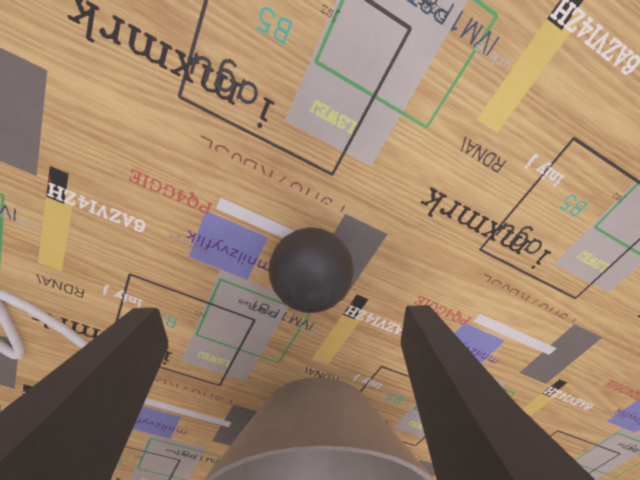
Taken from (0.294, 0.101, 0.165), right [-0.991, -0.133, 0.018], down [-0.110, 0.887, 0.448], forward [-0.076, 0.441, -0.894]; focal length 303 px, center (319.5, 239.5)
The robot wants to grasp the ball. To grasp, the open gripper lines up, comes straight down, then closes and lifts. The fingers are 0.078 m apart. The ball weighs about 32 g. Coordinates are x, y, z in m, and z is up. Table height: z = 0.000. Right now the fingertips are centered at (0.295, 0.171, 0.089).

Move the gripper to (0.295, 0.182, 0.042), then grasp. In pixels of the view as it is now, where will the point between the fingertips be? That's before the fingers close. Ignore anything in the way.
(290, 273)

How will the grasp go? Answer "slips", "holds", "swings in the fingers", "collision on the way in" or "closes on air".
slips
